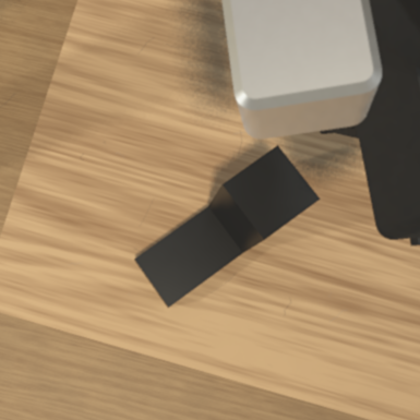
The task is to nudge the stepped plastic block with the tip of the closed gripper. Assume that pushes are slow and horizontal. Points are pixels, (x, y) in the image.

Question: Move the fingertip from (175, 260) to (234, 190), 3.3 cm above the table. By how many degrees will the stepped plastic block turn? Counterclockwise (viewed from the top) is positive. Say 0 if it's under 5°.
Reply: -29
